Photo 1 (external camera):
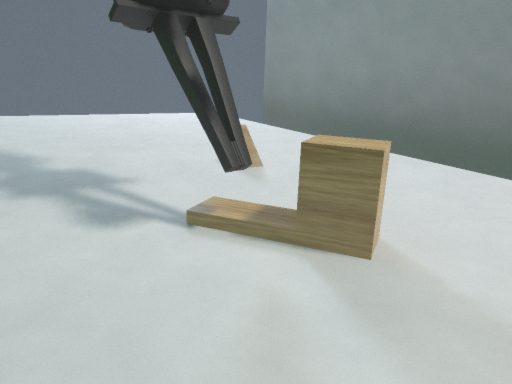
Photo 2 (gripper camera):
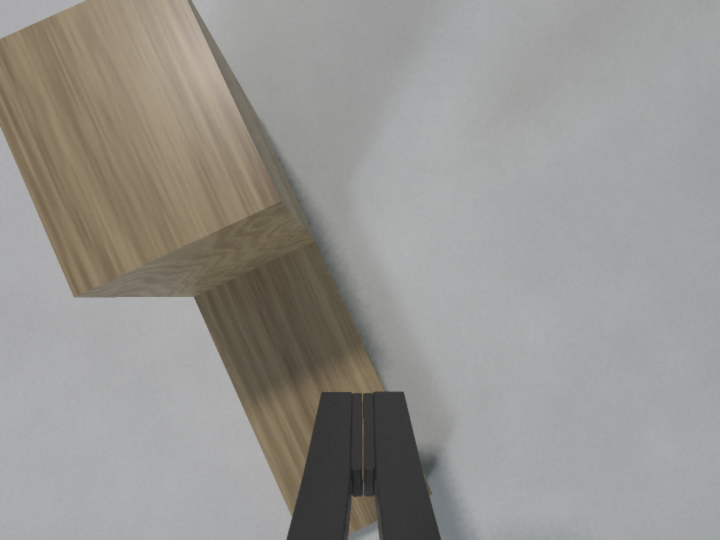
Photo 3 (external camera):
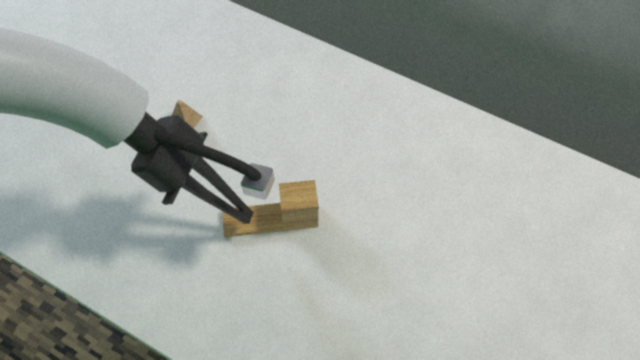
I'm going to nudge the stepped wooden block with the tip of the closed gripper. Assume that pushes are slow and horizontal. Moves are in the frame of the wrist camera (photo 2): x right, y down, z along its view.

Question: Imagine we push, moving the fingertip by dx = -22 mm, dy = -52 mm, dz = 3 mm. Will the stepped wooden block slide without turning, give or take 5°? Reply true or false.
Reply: false

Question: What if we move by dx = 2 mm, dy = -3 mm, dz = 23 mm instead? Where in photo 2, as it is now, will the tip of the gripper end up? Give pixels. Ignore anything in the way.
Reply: [367, 369]
